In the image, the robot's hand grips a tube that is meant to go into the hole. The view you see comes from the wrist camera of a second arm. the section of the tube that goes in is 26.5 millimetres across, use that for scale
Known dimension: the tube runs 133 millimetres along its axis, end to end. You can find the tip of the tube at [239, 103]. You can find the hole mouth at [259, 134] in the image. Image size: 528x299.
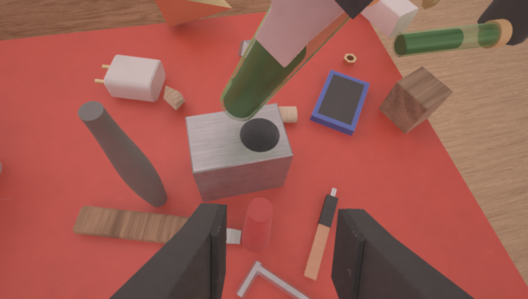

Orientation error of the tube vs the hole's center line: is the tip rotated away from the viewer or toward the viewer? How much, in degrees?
Away, 14°
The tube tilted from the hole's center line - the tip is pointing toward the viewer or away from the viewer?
Away
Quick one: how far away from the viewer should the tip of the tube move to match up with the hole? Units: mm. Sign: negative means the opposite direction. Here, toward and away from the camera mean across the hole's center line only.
-11
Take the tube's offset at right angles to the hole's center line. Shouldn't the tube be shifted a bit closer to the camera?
Yes
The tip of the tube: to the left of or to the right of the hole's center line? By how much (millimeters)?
Left, 15 mm
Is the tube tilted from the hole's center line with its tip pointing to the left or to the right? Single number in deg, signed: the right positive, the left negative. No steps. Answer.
-17
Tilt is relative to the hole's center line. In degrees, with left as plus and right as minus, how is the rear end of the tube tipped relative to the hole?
-17°
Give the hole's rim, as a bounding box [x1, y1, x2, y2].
[239, 118, 279, 152]
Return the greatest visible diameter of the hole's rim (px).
40 px
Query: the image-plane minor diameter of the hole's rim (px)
34 px
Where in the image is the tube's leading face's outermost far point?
[241, 87]
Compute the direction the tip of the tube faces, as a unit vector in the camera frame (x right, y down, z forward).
[-0.35, 0.22, 0.91]
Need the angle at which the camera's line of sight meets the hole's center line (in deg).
31°
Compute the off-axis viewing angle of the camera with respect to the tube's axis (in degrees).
27°
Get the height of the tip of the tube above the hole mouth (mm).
22 mm
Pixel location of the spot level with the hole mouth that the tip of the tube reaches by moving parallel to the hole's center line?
[239, 121]
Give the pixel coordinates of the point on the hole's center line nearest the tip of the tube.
[261, 117]
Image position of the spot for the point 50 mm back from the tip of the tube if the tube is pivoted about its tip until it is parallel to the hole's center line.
[237, 44]
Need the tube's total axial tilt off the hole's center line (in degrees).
22°
